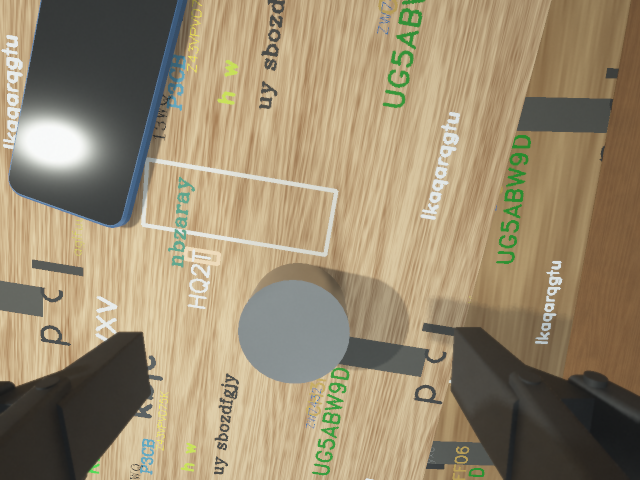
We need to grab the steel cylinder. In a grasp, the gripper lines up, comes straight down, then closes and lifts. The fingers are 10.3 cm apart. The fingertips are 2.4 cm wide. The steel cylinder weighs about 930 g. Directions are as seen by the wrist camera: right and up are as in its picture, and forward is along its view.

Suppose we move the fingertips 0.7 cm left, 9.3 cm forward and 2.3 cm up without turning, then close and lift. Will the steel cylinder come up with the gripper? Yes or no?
No

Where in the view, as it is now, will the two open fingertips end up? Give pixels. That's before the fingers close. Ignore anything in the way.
(212, 272) and (381, 269)

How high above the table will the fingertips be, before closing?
1.9 cm
